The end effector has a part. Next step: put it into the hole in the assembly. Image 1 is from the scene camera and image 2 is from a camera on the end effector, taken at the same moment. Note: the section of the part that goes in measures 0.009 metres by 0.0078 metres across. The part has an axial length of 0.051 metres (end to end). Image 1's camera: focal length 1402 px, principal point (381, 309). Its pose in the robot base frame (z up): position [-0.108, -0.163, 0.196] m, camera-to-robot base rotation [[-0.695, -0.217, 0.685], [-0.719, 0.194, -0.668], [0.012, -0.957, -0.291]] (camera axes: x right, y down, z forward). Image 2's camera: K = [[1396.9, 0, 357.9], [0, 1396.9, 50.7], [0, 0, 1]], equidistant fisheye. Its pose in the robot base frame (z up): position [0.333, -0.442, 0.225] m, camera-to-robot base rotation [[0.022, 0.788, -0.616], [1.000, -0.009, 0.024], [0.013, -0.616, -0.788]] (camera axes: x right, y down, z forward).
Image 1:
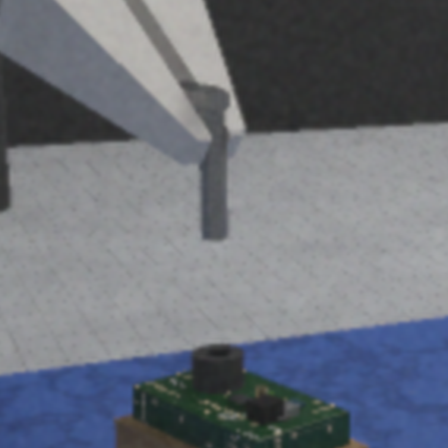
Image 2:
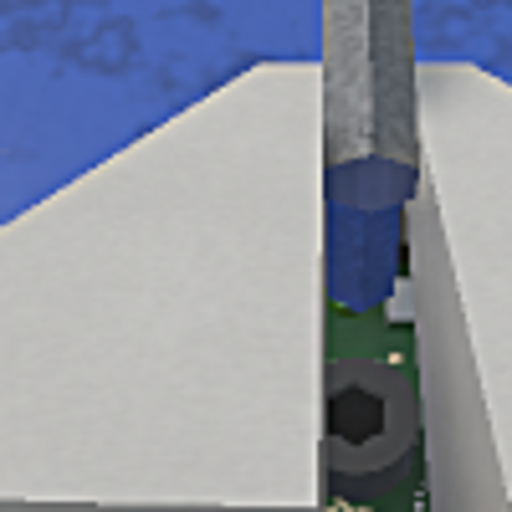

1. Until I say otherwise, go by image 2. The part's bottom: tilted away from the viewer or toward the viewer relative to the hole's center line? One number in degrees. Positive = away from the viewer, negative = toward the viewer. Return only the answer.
0
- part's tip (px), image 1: (214, 239)
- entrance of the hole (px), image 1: (217, 352)
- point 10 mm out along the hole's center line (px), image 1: (217, 324)
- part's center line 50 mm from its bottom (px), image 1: (211, 88)
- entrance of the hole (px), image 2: (355, 414)
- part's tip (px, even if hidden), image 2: (360, 280)
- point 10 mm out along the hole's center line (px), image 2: (356, 385)
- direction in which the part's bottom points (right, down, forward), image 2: [-0.01, 0.62, 0.79]
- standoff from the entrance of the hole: 39.7 mm
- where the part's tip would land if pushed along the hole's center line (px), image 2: (356, 414)
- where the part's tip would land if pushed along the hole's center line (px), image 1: (217, 352)
